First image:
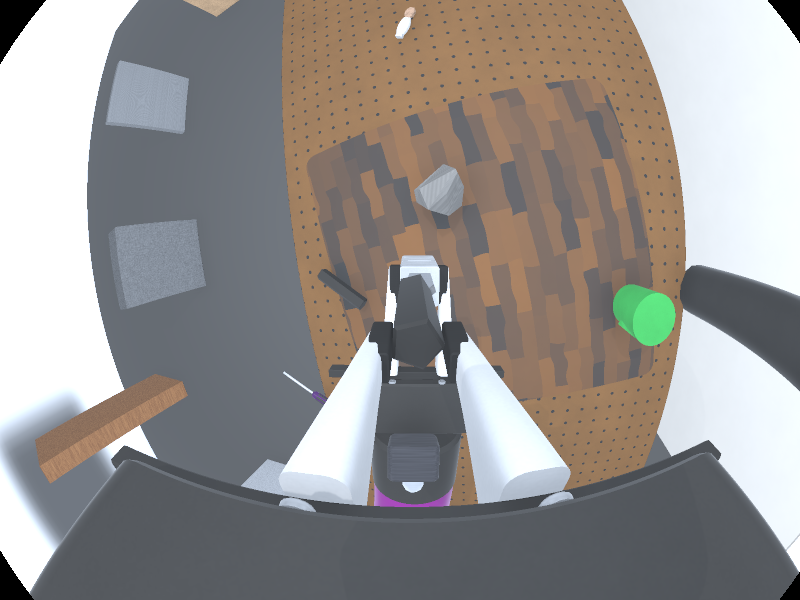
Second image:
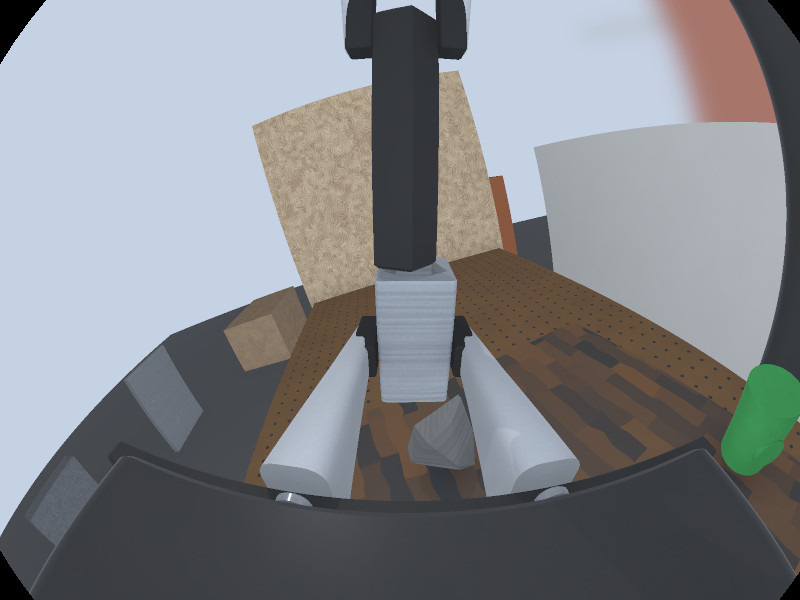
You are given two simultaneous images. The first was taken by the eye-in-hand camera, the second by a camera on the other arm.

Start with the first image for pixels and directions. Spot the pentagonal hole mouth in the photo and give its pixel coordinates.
(419, 287)
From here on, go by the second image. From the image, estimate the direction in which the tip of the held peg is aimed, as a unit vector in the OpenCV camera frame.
[0.00, 0.91, 0.42]
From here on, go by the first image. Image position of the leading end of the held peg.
(413, 289)
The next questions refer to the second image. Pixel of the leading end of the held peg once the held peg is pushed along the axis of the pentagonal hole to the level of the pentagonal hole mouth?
(403, 268)
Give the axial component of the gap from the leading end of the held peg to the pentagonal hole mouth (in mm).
1.5 mm
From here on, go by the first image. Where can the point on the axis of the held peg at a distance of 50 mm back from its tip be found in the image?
(415, 318)
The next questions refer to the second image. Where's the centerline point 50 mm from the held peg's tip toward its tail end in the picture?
(403, 93)
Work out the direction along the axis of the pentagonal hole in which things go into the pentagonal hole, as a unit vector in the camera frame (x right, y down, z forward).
[0.00, 0.90, 0.44]
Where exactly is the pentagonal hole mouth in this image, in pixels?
(414, 267)
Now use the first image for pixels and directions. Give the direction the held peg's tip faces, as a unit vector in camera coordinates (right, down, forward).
[0.01, -0.30, 0.95]
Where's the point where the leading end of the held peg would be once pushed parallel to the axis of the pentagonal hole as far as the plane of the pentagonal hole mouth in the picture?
(413, 288)
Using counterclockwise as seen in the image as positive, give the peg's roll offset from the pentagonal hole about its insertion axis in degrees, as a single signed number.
13.8
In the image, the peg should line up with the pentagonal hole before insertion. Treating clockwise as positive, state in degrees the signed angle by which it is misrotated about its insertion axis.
-13.8°
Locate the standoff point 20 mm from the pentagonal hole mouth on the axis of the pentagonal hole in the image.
(420, 296)
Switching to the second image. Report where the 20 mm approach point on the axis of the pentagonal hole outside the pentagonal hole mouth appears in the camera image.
(415, 201)
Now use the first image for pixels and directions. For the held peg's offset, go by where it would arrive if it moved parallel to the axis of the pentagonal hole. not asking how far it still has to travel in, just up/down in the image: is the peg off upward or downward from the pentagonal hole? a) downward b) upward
a
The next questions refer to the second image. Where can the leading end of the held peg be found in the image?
(403, 263)
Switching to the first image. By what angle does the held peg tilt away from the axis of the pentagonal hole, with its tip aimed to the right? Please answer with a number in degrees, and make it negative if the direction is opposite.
-0.1
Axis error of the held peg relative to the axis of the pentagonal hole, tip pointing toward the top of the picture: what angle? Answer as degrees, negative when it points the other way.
-1.2
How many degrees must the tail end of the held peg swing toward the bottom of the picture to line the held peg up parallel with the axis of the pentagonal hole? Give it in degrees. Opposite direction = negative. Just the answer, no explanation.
1.2
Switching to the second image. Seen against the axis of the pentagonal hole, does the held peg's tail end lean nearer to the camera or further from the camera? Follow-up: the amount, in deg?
further, 1.2°
